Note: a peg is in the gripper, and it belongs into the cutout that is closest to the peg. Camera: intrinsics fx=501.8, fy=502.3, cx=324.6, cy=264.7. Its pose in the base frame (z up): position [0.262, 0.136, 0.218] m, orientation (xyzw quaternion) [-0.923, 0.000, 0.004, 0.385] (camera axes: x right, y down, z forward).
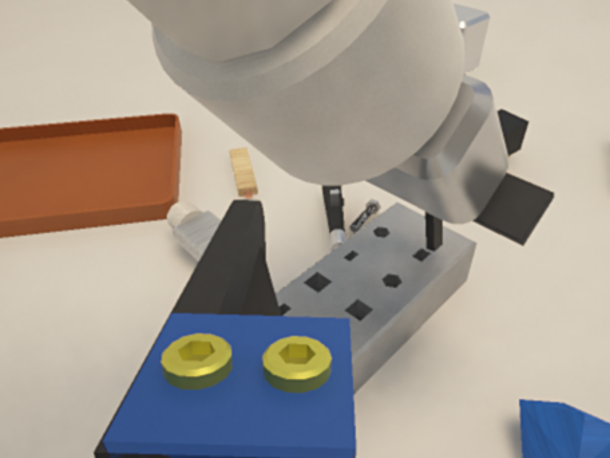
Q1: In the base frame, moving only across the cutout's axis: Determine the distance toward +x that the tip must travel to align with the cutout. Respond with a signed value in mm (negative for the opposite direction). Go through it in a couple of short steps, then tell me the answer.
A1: Move to the right ≈ -6.0 mm, along [0.97, -0.26, 0.00]
Move further from the camera ≈ -0.6 mm, along [0.26, 0.97, 0.00]
x: -6.0 × 0.97 + -0.6 × 0.26 = -6.0 mm
So: -6.0
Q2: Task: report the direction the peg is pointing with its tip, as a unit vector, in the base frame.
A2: [0.14, -0.16, -0.98]
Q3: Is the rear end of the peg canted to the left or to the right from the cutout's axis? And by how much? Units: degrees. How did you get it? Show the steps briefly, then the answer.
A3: Tip at (434, 247)
10 mm back along its center line: (434, 231)
If it were straight, that would be at (437, 233)
The difference has a component of 3.5 px to the left
At about 1.98 px/mm, that's 3.5 / 1.98 = 1.8 mm
Its rear end leans asin(1.8 / 10) = 10° that way, so its tip points to the right
So: Left, 10 deg
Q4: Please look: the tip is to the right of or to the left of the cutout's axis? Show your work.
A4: Tip at (434, 247), cutout at (421, 254)
Gap along the axis ≈ 6.2 mm
Pushed straight in, it lands at (432, 255)
Its miss has a component of 11.3 px to the right
Scale that way ≈ 1.89 px/mm
Offset = 11.3 / 1.89 = 6.0 mm
So: Right
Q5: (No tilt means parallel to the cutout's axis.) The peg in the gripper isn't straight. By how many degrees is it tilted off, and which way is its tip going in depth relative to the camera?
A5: 7°, tip toward the camera
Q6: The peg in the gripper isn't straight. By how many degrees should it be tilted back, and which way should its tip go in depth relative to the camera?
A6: 7°, tip away from the camera
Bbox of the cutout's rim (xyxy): [412, 247, 431, 261]
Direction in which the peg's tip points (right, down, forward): [0.15, 0.81, 0.57]
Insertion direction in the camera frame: [0.01, 0.71, 0.70]
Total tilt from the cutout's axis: 12 deg
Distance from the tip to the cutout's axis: 6.0 mm
